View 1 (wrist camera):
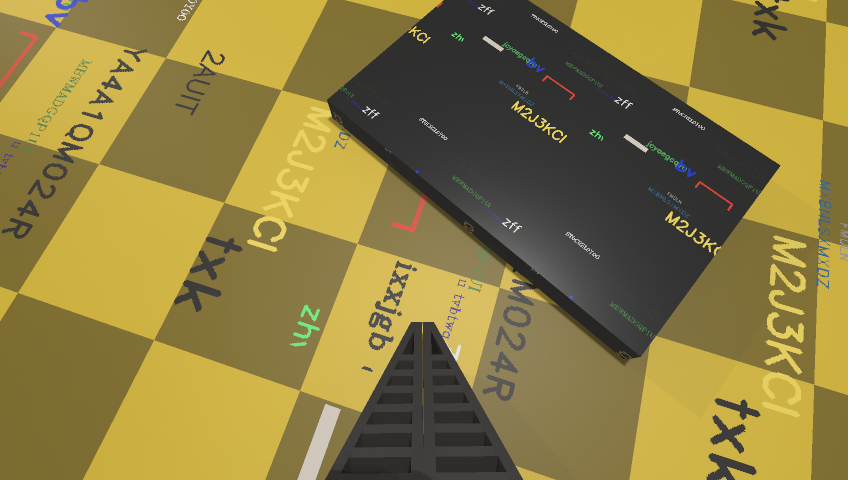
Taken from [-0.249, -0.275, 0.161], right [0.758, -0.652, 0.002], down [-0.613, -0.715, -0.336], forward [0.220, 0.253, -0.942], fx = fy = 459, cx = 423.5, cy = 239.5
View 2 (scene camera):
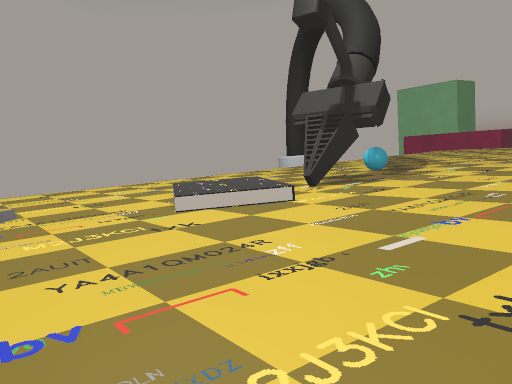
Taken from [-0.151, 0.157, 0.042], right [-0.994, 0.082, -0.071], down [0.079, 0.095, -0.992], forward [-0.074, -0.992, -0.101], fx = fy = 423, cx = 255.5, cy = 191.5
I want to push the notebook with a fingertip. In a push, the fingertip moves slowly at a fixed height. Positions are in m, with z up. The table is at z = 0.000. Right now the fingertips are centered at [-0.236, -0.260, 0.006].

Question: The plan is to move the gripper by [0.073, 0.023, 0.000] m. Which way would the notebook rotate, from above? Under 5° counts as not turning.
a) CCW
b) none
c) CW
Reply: b
